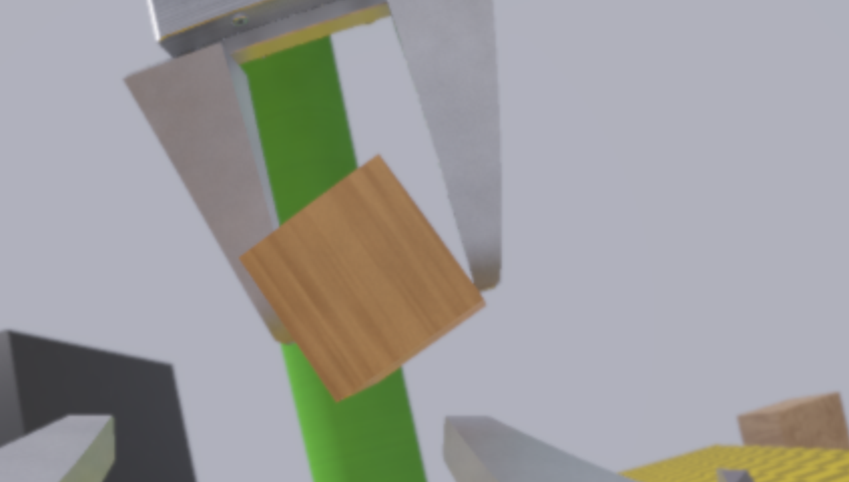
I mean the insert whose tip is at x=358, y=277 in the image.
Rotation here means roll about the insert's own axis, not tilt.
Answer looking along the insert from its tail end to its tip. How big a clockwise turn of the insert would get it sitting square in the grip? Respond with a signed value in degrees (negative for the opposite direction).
-20
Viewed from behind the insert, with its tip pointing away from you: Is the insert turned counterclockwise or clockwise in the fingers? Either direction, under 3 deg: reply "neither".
Clockwise
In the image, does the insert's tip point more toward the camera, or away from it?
Toward
